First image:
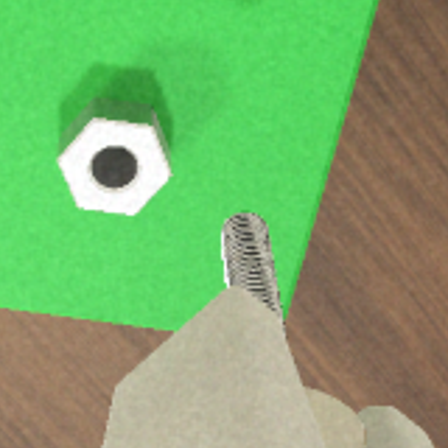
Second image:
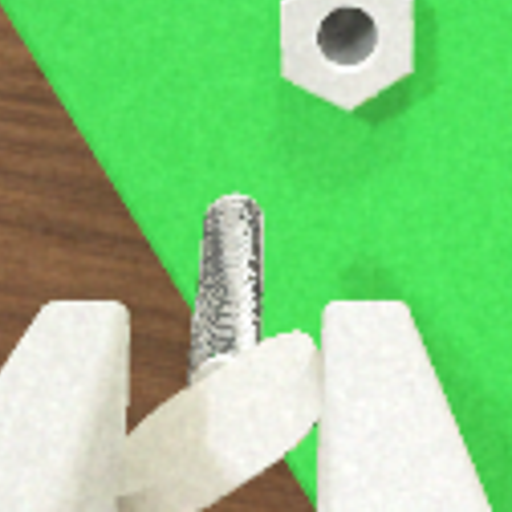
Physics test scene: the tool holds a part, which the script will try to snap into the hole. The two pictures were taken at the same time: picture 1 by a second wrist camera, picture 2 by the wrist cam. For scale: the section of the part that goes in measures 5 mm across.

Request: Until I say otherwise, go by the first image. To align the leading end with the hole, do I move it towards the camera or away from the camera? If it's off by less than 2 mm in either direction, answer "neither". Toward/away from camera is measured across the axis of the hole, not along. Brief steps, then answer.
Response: The first image: leading end at [244, 230], hole at [114, 169]
The second image: leading end at [234, 222], hole at [347, 37]
Let g be the gap along the axis, d the offset away from the first image's camera, and s the offset to the right in the first image
s ≈ 13.7 mm
In the first image it looks 6.5 mm out along the axis: 0.45 g + 0.89 d - 0.09 s = 6.5
In the second image it looks 13.5 mm out along the axis: 0.28 g - 0.72 d + 0.63 s = 13.5
Solving: g = 17.3 mm, d = 0.0 mm
So: neither
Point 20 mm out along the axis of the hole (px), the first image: [114, 256]
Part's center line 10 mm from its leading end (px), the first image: [251, 280]
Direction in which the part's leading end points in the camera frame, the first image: [0.09, -0.57, 0.82]
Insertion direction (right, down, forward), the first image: [0.08, -0.58, 0.81]
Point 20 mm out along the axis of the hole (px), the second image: [353, 108]
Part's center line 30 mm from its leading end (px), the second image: [223, 397]
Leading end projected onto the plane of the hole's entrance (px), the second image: [241, 149]
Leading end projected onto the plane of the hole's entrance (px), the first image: [232, 157]
